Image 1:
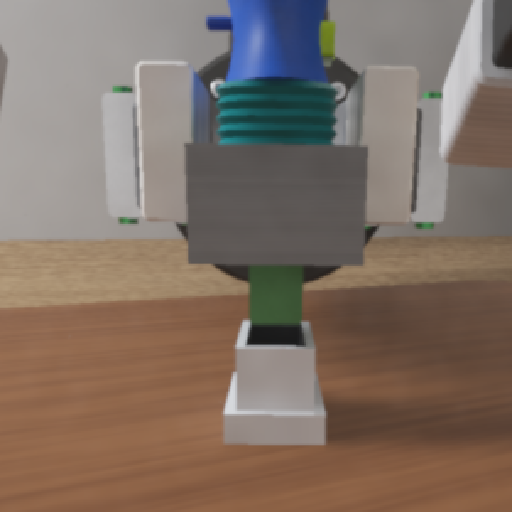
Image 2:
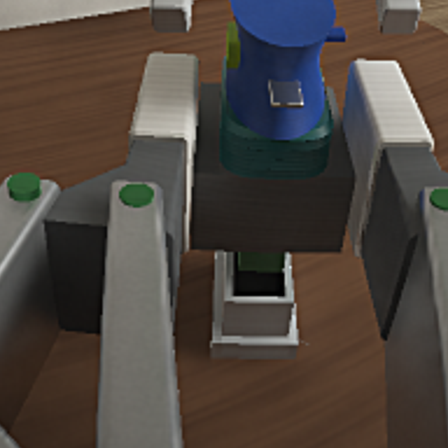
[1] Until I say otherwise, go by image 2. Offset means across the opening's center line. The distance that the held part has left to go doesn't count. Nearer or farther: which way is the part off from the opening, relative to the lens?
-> Farther

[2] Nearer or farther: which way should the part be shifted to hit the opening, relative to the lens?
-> Nearer
